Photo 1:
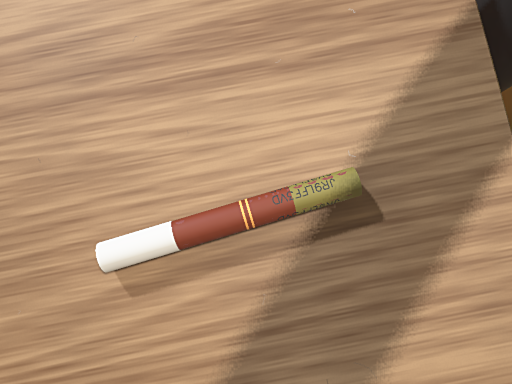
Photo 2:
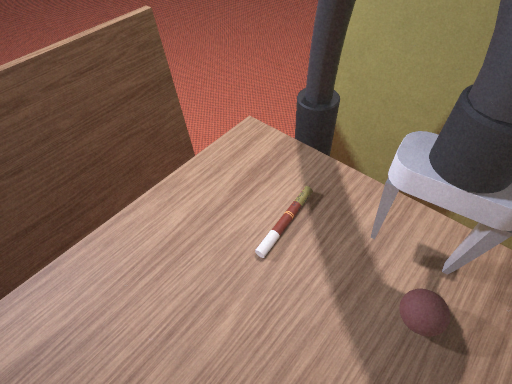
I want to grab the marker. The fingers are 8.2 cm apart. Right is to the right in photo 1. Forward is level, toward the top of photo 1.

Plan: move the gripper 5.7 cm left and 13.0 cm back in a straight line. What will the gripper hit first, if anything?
The ball
